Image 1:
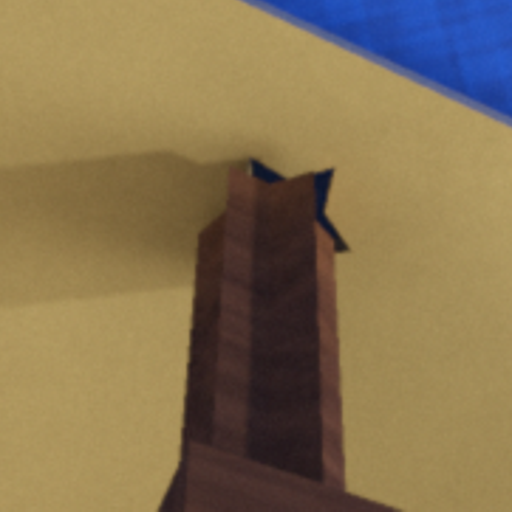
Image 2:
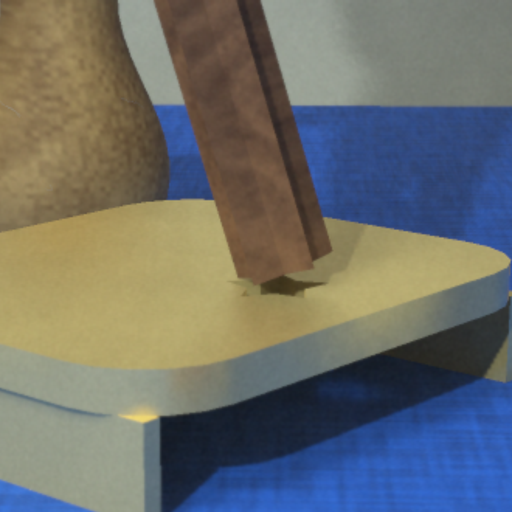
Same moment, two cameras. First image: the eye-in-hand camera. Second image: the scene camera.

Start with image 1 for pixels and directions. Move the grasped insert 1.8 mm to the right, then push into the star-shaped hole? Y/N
No. Tilt the grasped insert's tail end 5° to the left and 16° toward the viewer, pivoting on its leading end. Roll it 3° clockwise, as seen from its tail end. Then make that move, and slide it straight in.
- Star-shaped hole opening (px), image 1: (284, 219)
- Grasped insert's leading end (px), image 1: (267, 218)
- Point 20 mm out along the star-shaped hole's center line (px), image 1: (275, 275)
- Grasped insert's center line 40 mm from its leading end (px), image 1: (263, 469)
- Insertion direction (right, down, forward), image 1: [0.05, -0.05, 1.00]
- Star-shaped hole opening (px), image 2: (276, 286)
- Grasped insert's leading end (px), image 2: (285, 268)
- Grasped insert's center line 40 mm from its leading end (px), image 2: (206, 2)
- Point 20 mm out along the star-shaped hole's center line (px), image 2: (277, 151)
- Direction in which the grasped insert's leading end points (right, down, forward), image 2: [0.29, 0.91, 0.29]
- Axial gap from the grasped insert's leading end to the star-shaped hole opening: 2.4 mm
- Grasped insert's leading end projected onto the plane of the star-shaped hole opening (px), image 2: (284, 283)
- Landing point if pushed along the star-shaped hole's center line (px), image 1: (268, 212)

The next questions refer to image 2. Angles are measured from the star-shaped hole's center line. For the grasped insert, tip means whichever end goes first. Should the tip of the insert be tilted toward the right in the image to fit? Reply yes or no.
no
